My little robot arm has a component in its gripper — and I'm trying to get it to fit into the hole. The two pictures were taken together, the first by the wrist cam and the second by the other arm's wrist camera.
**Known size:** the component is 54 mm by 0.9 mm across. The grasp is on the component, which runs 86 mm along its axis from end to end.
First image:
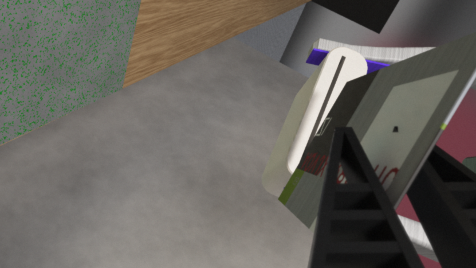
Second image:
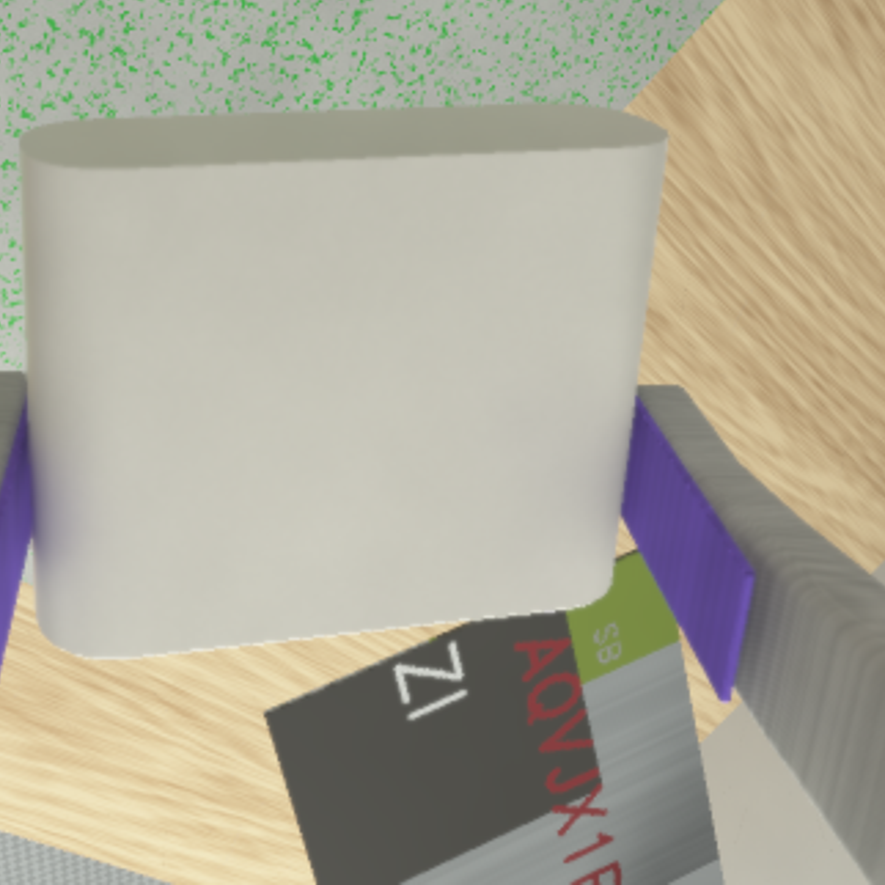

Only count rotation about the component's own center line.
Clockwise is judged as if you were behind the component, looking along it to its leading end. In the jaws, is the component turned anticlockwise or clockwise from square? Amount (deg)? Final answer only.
Clockwise, 30°
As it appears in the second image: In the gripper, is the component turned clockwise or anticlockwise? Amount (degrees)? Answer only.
Anticlockwise, 30°
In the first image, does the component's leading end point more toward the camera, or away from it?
Away
